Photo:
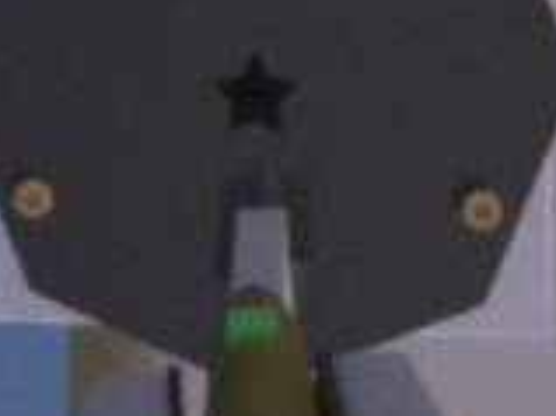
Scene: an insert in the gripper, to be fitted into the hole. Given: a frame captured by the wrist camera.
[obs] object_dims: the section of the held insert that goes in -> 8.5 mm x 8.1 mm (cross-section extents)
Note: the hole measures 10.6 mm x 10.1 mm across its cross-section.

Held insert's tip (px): [266, 190]
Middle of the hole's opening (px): [255, 96]
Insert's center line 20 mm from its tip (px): [264, 297]
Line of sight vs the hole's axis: 14 deg

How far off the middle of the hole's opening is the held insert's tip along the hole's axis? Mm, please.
Can't tell exactly from nearly end-on: roughly 23 to 40 mm. A side view would settle it.
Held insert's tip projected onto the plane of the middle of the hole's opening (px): [268, 111]

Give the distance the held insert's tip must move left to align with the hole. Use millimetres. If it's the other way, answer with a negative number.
+2

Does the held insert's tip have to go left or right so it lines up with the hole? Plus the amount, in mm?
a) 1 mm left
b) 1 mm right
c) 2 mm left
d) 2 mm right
c

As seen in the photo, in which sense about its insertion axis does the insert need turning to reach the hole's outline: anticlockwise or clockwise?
clockwise

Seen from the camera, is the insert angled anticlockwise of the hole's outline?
Yes

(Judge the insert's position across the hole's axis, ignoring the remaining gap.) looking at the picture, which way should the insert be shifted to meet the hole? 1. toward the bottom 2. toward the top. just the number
2

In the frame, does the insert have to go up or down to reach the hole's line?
It has to go up in the frame.

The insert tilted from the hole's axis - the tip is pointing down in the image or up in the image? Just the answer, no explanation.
Up

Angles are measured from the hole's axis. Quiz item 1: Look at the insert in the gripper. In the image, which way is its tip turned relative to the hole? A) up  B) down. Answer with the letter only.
A
